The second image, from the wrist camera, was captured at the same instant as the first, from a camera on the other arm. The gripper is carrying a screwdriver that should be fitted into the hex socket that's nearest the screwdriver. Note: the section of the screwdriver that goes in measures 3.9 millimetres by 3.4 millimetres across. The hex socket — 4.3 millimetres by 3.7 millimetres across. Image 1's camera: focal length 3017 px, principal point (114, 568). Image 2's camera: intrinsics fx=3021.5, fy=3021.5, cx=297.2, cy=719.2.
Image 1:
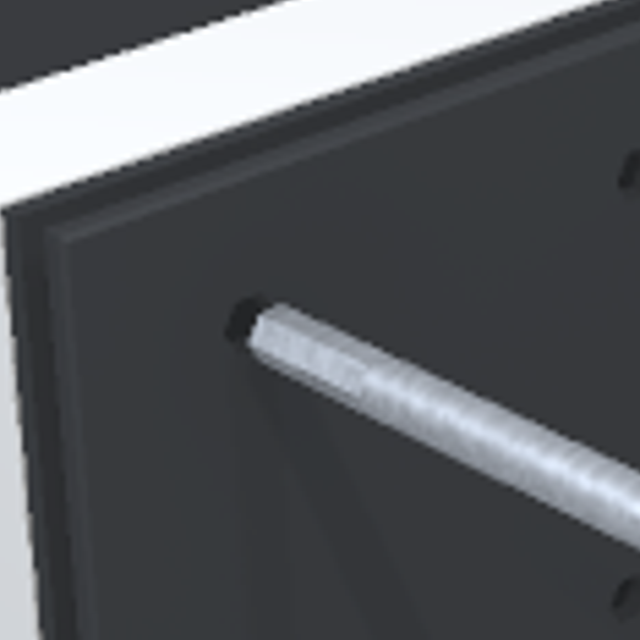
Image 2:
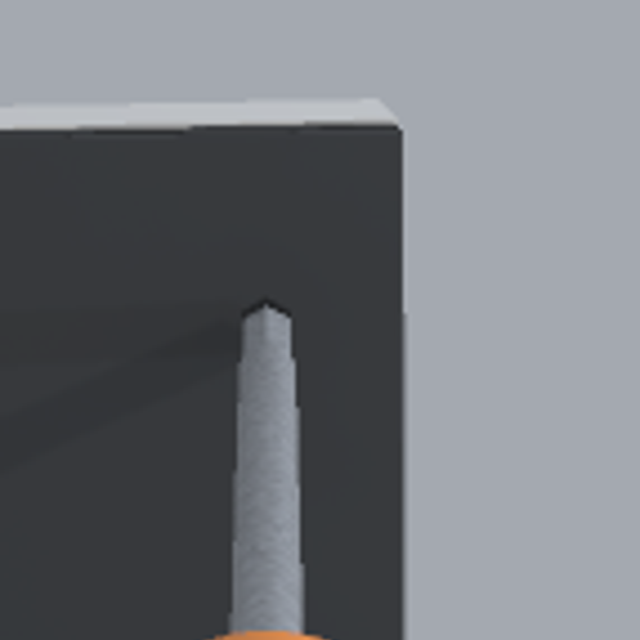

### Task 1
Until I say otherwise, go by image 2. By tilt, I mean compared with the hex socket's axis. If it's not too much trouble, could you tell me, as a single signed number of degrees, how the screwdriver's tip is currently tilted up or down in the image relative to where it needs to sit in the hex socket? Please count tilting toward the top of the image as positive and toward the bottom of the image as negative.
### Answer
+6.0°
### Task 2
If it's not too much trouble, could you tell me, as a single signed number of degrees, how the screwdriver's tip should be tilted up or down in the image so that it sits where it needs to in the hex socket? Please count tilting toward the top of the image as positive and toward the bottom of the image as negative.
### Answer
-6.0°
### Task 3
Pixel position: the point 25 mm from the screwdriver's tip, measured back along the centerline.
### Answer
(267, 433)
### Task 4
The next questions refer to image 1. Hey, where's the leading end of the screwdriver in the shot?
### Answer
(268, 331)
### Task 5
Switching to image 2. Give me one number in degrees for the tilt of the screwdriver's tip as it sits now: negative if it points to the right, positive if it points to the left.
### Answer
-3.7°
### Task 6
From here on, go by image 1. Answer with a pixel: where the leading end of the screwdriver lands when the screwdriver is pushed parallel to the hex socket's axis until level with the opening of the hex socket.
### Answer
(251, 323)
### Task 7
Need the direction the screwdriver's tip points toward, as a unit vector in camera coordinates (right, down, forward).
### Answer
[-0.67, -0.38, 0.63]
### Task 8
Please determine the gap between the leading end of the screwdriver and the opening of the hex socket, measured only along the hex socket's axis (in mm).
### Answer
2
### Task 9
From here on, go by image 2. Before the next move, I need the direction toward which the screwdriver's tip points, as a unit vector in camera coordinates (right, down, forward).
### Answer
[-0.01, -0.39, 0.92]
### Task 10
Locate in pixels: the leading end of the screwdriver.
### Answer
(267, 331)
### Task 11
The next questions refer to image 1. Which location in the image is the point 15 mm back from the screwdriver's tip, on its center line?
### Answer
(440, 415)
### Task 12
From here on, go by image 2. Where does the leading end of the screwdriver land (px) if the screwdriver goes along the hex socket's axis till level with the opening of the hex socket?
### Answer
(265, 327)
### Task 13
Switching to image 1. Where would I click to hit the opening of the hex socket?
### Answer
(250, 324)
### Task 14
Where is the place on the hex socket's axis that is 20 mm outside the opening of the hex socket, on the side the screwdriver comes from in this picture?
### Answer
(456, 427)
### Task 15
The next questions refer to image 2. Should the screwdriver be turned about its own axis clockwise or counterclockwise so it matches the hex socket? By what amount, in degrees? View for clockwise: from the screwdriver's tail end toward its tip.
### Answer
0.0 degrees
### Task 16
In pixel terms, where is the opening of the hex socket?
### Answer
(265, 326)
